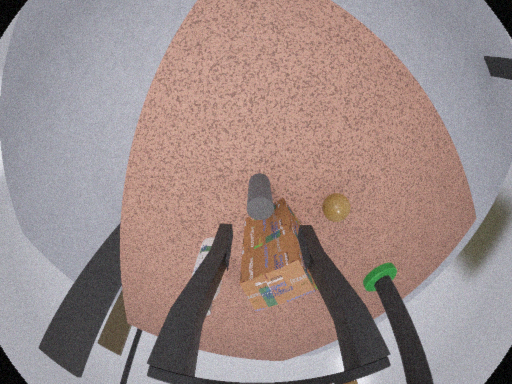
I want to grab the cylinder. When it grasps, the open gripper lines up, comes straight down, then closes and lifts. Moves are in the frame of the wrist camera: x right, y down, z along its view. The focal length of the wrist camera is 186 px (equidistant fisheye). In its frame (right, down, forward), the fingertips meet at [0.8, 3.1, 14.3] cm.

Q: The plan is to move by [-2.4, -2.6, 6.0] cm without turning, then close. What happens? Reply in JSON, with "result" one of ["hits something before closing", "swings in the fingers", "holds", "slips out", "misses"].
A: {"result": "hits something before closing"}

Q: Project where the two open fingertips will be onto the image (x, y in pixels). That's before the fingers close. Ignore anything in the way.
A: [218, 195] and [265, 196]

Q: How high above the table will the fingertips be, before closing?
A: 3.9 cm

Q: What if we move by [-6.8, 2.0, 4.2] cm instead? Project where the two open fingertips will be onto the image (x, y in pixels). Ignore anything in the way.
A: [176, 238] and [223, 241]

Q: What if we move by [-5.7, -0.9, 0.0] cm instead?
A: [166, 217] and [226, 220]

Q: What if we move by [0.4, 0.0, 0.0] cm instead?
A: [237, 230] and [303, 230]

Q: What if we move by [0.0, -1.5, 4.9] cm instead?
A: [238, 206] and [288, 207]

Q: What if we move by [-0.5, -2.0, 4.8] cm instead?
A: [233, 201] and [283, 203]

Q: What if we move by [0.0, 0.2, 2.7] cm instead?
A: [236, 226] and [292, 226]

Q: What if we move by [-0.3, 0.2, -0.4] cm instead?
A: [227, 234] and [295, 235]

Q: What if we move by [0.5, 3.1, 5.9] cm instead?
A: [244, 246] and [290, 246]
